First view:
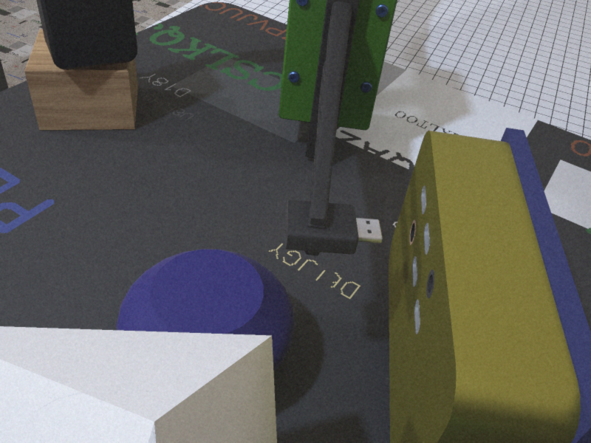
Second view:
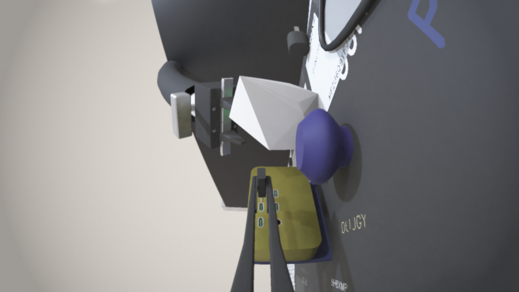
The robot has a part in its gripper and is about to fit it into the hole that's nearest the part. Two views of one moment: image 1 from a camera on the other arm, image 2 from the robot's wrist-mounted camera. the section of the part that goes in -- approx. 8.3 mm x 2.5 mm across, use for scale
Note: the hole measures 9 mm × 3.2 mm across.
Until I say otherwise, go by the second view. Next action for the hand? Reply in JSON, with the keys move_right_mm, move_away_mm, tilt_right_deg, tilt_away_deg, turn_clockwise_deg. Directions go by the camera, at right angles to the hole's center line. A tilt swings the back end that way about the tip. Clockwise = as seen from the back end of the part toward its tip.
{"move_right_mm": -0.9, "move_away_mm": 1.1, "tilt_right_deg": 1, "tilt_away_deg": -7, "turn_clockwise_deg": 2}
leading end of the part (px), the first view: (379, 231)
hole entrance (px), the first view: (426, 238)
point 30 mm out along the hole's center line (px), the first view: (315, 221)
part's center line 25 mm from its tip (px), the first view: (287, 224)
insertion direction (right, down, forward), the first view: [0.99, 0.15, -0.02]
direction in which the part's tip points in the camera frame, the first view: [0.99, 0.08, 0.09]
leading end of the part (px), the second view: (262, 198)
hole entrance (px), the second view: (261, 206)
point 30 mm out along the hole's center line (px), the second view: (260, 182)
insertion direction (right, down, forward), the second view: [0.01, 0.84, 0.55]
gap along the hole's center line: 12.5 mm
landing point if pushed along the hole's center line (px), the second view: (262, 207)
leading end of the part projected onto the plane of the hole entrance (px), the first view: (425, 238)
